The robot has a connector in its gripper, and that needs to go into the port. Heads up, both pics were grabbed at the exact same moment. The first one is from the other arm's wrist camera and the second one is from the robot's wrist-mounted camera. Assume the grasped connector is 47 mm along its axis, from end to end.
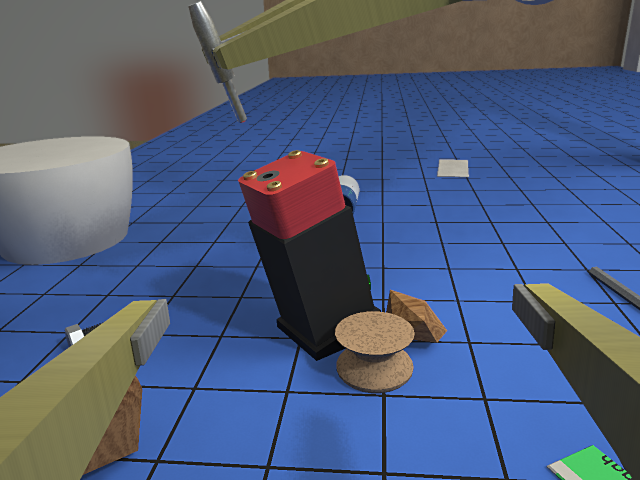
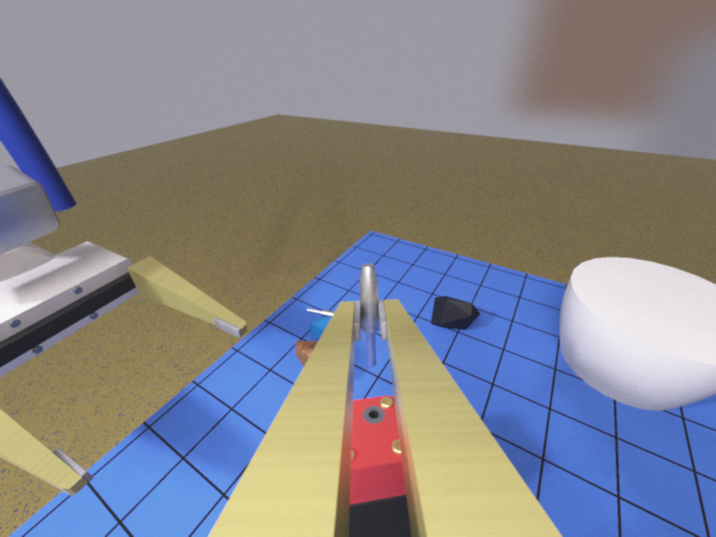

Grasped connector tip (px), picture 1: (243, 121)
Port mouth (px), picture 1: (268, 175)
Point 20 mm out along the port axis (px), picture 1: (254, 132)
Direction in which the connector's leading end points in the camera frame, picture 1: [0.30, 0.81, 0.50]
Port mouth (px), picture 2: (373, 414)
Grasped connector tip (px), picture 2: (371, 365)
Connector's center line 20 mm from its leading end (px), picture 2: (370, 324)
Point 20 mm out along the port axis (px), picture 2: (372, 380)
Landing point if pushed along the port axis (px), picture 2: (373, 409)
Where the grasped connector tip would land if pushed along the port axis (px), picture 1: (261, 178)
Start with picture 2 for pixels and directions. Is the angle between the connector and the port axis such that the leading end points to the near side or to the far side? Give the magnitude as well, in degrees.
5° to the near side
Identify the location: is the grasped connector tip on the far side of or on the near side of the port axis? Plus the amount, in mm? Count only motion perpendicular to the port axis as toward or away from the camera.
3.3 mm to the far side
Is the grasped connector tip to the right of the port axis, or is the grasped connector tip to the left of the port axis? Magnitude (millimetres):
0.1 mm right
